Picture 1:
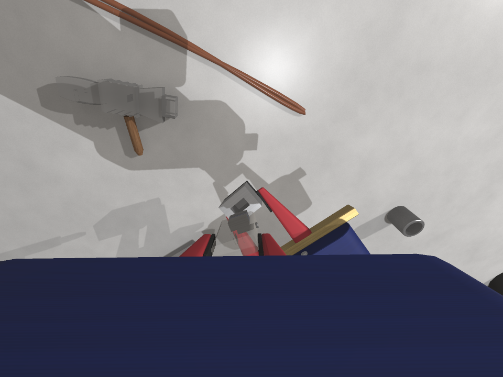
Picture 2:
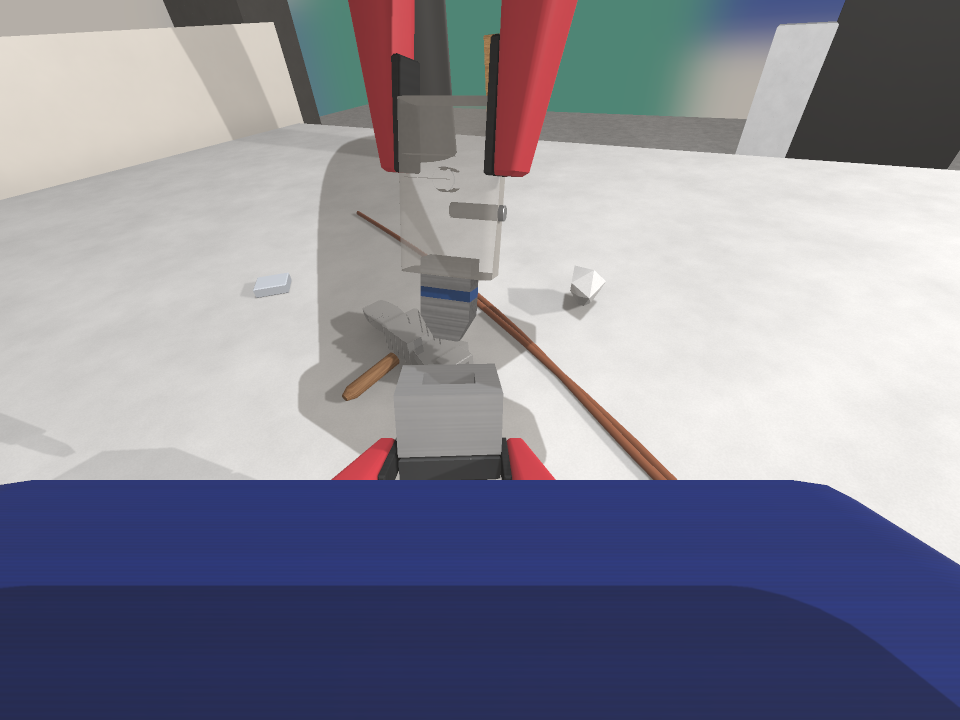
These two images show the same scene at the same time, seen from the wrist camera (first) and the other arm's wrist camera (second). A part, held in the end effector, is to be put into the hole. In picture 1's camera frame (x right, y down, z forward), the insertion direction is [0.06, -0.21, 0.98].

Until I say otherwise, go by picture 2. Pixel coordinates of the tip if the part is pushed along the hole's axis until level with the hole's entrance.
[449, 381]

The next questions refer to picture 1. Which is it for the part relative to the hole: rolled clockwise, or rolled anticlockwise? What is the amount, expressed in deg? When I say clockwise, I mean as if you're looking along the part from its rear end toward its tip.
21 deg clockwise

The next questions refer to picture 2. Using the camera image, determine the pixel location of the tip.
[448, 337]

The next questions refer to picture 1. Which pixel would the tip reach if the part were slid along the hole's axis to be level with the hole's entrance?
[241, 208]

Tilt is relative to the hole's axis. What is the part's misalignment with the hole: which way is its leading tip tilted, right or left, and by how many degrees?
Left, 3 degrees

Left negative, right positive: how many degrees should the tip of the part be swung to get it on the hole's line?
3°

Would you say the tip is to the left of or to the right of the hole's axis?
Right

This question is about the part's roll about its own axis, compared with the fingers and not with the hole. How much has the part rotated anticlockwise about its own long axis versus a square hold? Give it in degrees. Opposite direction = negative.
19

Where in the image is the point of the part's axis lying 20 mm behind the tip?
[238, 225]

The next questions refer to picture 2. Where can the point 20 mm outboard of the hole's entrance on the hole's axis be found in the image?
[447, 296]

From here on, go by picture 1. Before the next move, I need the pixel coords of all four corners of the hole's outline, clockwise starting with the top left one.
[230, 208], [243, 197], [250, 205], [236, 215]

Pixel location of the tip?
[240, 213]

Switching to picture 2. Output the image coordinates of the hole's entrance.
[449, 378]

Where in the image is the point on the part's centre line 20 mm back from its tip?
[450, 248]

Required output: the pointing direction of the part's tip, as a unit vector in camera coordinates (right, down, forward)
[-0.05, 0.92, 0.39]

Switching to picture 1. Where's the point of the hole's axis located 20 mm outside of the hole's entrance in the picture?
[236, 216]

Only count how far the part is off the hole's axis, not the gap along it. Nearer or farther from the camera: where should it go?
nearer

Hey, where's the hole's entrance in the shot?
[240, 206]

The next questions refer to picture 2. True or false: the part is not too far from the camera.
True

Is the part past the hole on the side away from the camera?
No

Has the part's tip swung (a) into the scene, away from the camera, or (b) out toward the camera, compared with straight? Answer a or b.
a

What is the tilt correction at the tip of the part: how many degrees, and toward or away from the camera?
3° toward the camera
